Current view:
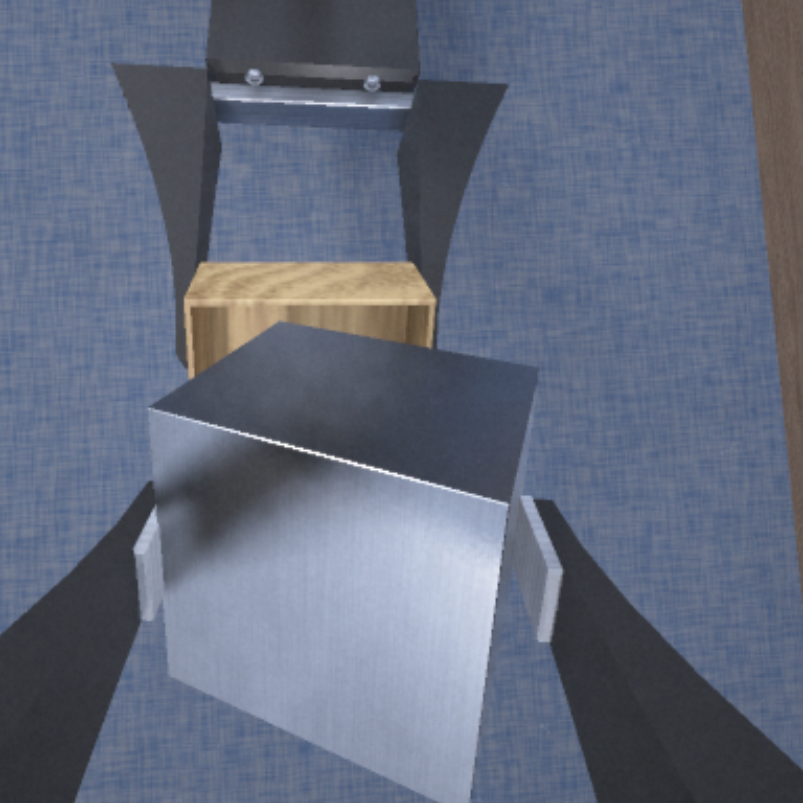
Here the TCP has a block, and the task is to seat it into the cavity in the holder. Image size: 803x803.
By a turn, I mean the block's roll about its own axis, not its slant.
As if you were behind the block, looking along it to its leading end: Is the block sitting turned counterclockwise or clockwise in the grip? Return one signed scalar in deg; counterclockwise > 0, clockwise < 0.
-0.1
